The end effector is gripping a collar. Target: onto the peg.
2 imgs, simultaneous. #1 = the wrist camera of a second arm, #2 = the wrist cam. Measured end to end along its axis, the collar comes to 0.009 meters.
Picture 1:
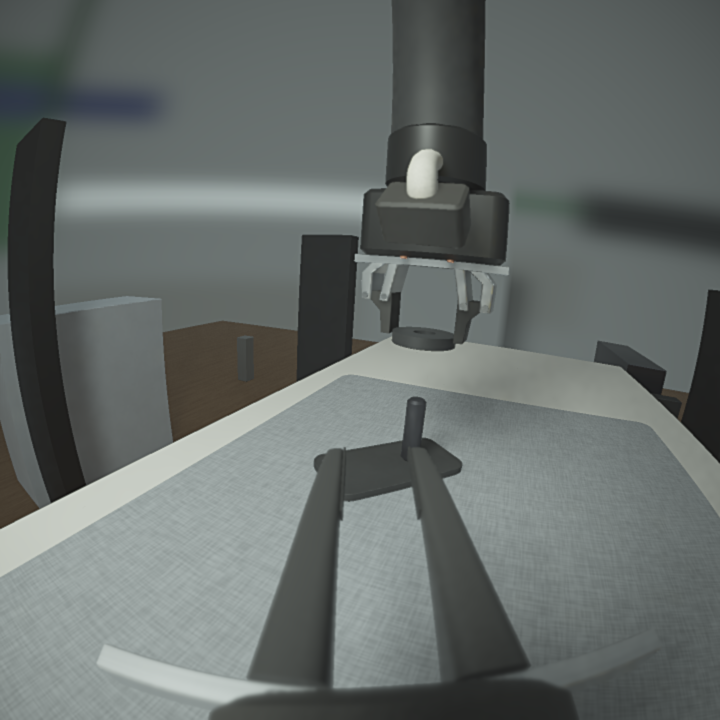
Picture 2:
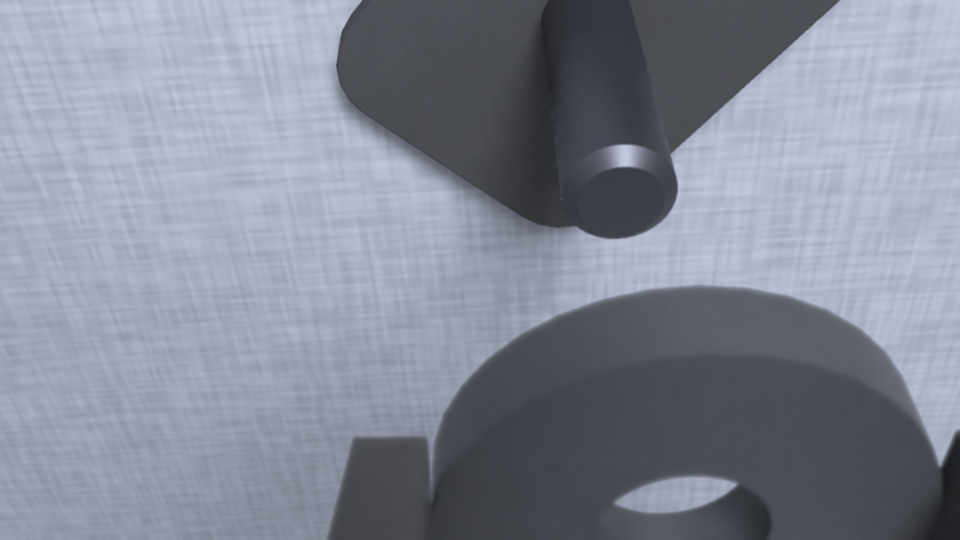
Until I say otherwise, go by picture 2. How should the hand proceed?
It's lined up and straight, so guide it straight on.
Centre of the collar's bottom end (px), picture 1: [423, 343]
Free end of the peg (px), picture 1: [417, 399]
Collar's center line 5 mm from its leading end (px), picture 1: [424, 337]
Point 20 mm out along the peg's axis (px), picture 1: [419, 374]
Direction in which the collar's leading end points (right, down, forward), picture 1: [-0.06, 0.97, 0.25]
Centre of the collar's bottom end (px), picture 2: [669, 461]
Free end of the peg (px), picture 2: [621, 202]
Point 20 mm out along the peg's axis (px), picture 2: [640, 302]
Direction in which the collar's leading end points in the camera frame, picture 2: [-0.01, -0.65, 0.76]
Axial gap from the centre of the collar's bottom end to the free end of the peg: 44 mm
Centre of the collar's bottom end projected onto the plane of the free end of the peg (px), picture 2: [619, 203]
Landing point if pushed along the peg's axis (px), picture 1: [417, 399]
